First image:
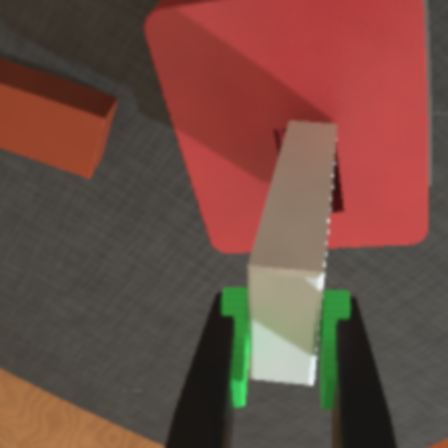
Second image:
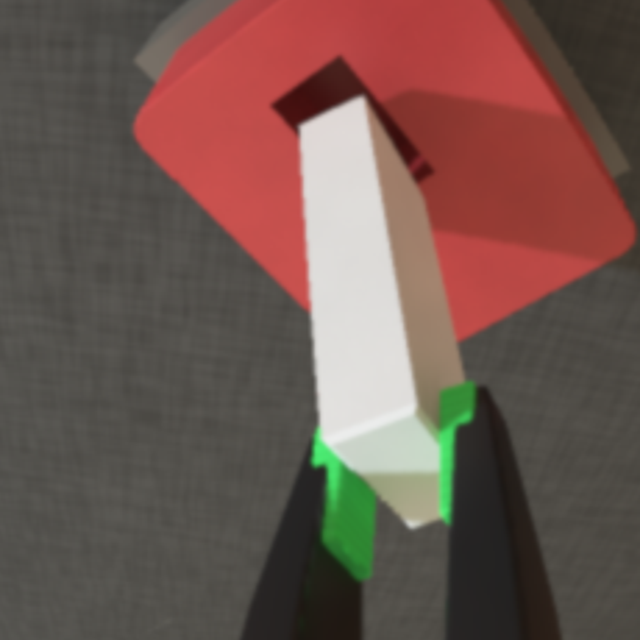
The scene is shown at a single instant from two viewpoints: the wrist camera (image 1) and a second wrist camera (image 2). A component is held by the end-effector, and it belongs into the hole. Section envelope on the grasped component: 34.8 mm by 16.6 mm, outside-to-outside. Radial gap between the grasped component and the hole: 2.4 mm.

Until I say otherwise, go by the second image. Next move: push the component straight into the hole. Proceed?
Not yet. Swing the component's back end 6° left and 8° toward the camera, pivoting on its tip. Turn it 10° counterclockwise, as seen from its back end. Move the component 2 mm left and 4 mm toward the camera. Then guide it straight in.
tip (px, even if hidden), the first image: (310, 166)
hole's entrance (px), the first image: (310, 172)
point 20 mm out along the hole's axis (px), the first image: (307, 205)
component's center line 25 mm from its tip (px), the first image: (305, 197)
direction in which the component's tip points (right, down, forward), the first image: [0.11, -0.63, 0.77]
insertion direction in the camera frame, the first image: [0.10, -0.76, 0.65]
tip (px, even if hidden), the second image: (363, 160)
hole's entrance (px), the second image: (354, 138)
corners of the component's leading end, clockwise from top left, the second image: (305, 124), (360, 98), (417, 193), (366, 215)
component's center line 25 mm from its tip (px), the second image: (373, 223)
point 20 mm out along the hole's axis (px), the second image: (353, 175)
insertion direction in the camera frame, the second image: [-0.03, -0.73, 0.69]
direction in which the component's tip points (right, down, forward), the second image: [-0.12, -0.81, 0.57]
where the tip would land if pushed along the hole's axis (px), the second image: (363, 154)
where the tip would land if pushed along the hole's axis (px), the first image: (311, 161)
